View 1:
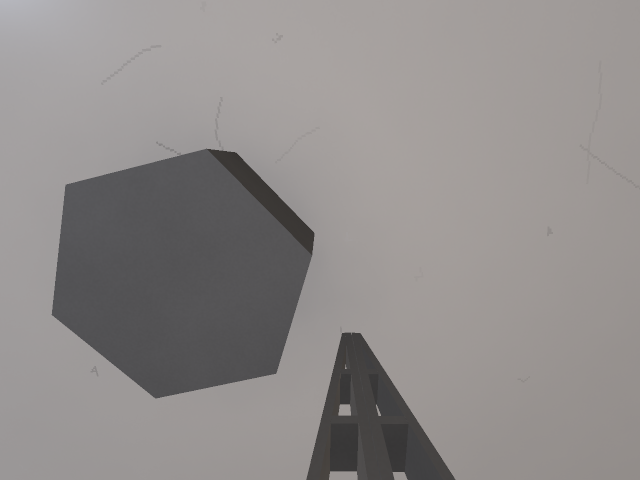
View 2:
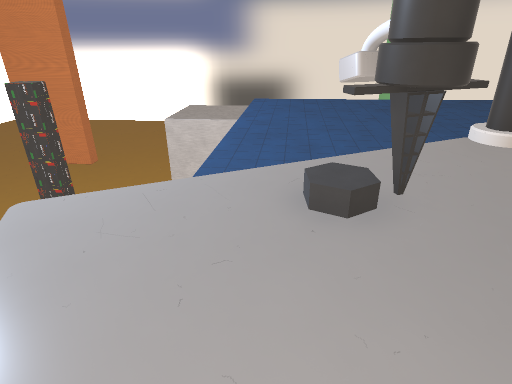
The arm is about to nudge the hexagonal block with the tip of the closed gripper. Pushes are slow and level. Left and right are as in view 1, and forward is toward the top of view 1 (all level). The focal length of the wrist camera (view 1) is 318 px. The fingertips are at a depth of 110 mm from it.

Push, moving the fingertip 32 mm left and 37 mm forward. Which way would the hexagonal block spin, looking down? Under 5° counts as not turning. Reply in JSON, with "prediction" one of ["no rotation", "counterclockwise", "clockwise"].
{"prediction": "counterclockwise"}

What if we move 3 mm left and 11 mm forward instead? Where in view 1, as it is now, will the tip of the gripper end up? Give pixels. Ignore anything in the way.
(343, 310)

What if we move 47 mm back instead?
(348, 451)

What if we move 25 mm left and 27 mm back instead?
(280, 405)

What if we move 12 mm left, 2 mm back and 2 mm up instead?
(315, 348)

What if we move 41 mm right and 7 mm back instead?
(466, 359)
